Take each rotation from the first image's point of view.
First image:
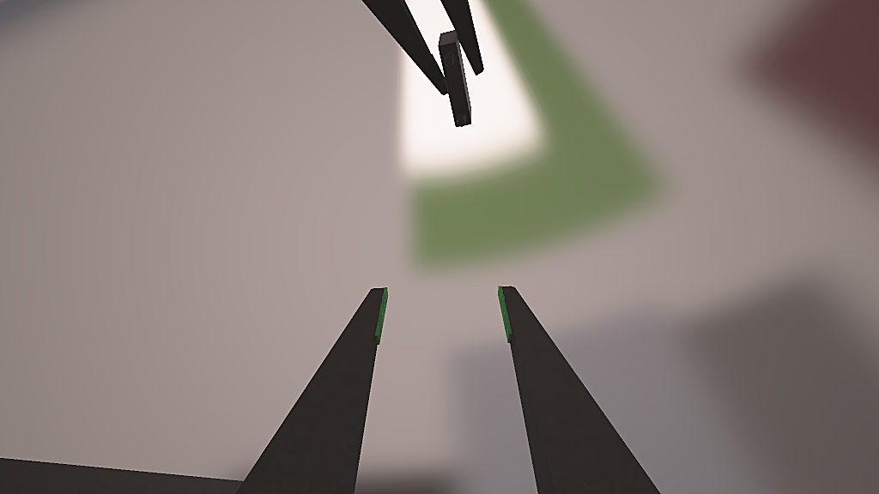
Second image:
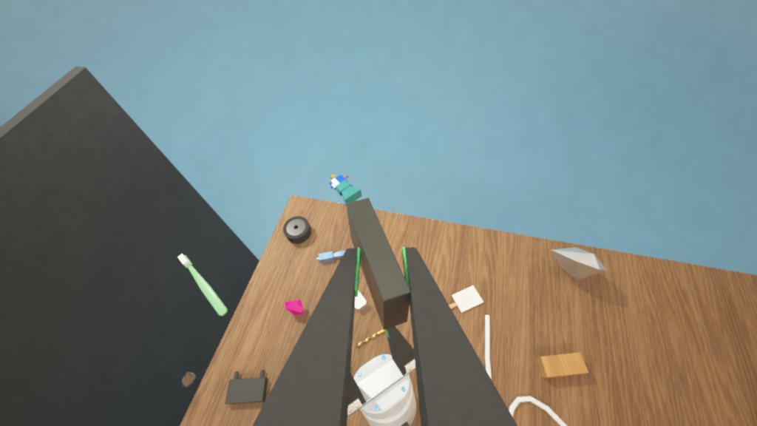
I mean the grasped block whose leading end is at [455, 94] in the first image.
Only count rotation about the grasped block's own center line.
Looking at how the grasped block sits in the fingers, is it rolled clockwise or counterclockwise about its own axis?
clockwise
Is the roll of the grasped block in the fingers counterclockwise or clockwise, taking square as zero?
clockwise
